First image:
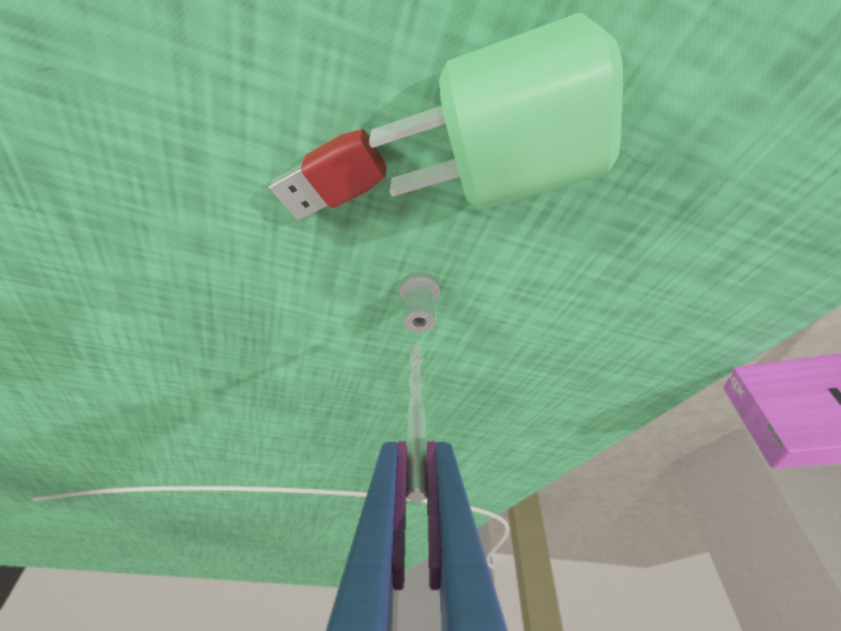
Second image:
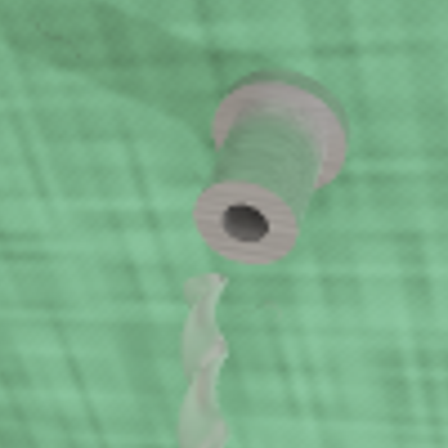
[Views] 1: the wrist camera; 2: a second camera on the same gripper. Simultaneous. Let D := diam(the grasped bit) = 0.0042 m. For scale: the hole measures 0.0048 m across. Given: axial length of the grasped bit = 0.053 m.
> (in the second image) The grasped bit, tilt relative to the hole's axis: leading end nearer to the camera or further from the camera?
further
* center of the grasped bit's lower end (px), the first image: (416,346)
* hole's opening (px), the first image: (419,322)
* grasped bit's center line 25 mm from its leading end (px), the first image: (416,401)
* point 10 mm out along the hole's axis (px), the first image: (419,346)
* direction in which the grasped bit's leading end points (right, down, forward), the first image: [0.00, -0.49, 0.87]
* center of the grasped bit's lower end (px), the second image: (205,282)
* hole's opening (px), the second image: (244,223)
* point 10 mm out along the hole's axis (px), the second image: (217,291)
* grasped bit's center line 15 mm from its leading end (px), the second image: (204,385)
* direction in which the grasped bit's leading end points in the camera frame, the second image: [0.00, -0.49, 0.87]
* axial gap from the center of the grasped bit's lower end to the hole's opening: 9.3 mm
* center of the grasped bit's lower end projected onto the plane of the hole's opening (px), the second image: (231,220)
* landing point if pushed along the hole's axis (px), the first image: (417,324)
